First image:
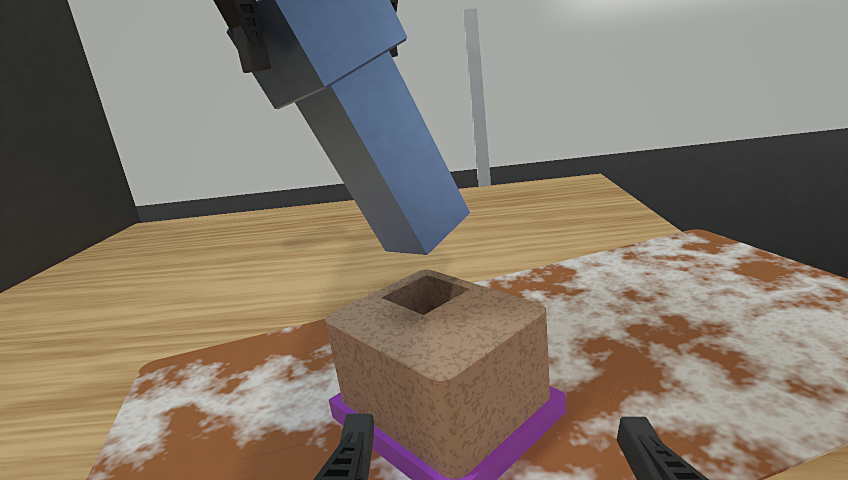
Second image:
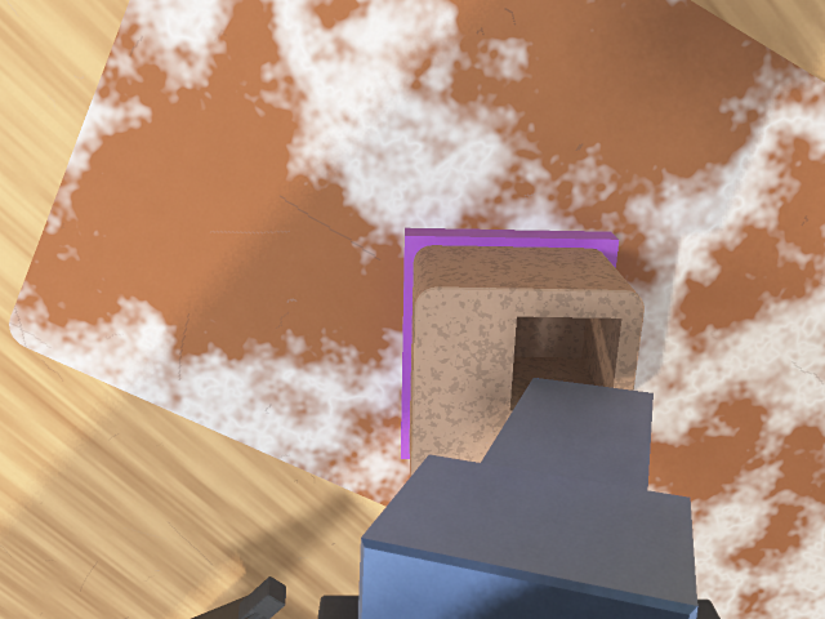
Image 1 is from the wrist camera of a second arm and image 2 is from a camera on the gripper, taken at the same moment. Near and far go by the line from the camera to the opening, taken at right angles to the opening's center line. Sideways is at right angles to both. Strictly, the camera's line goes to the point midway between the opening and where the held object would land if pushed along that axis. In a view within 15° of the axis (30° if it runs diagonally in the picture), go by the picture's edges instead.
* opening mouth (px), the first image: (425, 293)
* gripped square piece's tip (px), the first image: (427, 232)
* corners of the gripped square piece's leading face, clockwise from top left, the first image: (385, 251), (427, 213), (470, 213), (427, 255)
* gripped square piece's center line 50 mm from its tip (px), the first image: (381, 151)
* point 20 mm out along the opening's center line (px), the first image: (421, 261)
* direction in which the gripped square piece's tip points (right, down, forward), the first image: [0.44, 0.80, 0.40]
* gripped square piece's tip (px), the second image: (586, 440)
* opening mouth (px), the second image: (564, 365)
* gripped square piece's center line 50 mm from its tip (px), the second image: (567, 507)
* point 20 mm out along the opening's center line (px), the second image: (576, 390)
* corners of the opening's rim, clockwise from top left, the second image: (516, 316), (621, 318), (610, 412), (509, 410)
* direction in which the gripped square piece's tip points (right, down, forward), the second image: [0.31, -0.18, 0.94]
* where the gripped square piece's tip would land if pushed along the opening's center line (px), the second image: (563, 386)
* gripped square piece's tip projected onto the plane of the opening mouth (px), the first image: (435, 296)

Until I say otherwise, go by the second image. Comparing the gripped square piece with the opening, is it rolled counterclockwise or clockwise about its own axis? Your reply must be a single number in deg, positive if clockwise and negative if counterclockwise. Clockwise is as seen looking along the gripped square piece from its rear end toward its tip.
0.0

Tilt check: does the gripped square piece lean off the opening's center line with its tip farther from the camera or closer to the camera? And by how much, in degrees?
farther, 16.7°

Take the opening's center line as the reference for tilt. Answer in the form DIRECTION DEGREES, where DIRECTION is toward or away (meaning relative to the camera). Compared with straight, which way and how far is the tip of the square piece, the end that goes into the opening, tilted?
away 16.7

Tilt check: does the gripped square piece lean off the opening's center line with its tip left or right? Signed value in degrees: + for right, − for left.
12.5

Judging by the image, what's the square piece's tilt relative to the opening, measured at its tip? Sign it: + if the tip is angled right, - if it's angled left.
12.5°

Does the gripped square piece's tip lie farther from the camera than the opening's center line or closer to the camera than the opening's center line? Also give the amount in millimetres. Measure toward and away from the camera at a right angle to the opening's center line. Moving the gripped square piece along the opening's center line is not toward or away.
farther, 7.3 mm

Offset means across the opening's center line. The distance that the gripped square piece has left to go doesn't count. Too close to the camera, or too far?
Too far.

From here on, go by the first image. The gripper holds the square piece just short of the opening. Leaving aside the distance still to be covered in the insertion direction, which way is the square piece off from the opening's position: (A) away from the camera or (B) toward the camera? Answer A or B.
B
